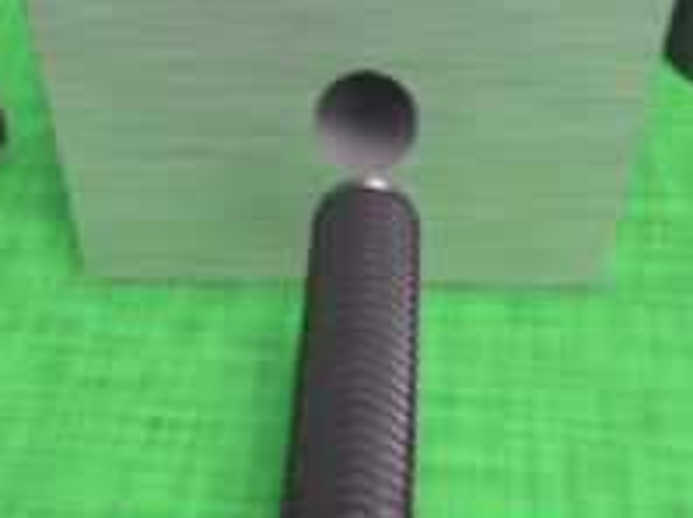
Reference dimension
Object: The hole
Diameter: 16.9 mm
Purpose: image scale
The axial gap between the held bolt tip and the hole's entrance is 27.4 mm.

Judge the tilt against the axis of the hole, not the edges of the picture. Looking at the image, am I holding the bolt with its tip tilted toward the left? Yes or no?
No
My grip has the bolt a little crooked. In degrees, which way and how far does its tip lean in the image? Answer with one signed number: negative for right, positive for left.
-2°
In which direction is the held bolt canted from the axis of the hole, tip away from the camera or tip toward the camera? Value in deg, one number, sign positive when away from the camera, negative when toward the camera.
0
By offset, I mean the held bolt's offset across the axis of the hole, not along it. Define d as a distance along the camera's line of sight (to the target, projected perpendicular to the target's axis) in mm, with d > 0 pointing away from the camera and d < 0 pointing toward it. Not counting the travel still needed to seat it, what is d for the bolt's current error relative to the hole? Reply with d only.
-1.1
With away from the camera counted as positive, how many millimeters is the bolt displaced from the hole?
-1.1 mm
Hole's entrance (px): (365, 124)
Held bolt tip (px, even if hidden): (366, 226)
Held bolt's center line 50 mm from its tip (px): (347, 489)
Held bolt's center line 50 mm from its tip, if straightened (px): (365, 490)
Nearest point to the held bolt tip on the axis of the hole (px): (364, 232)
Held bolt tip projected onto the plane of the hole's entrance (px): (366, 118)
